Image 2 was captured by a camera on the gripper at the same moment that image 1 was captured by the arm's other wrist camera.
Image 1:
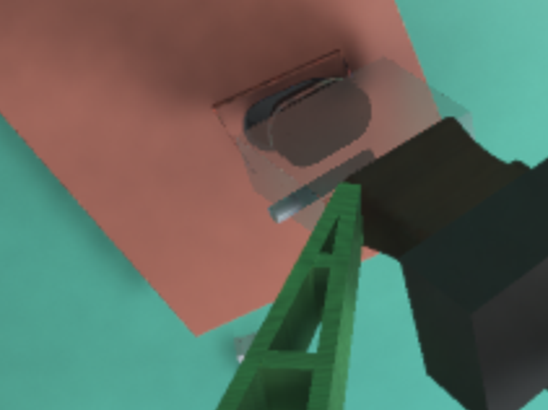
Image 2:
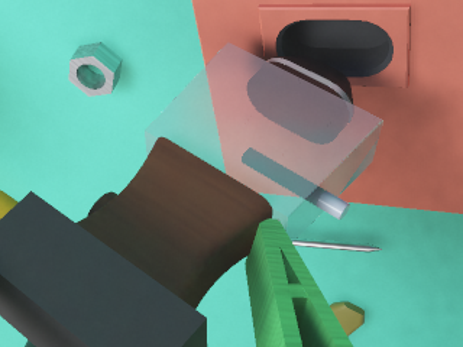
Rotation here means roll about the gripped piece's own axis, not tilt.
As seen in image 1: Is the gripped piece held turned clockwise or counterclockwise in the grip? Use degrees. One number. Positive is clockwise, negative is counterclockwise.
-13

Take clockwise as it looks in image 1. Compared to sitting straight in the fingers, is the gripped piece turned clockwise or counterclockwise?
Counterclockwise

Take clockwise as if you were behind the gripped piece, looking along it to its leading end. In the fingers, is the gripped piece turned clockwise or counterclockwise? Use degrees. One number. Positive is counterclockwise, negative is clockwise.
13

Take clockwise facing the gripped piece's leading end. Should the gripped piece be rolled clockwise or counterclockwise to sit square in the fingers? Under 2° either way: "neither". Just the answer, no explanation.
Counterclockwise
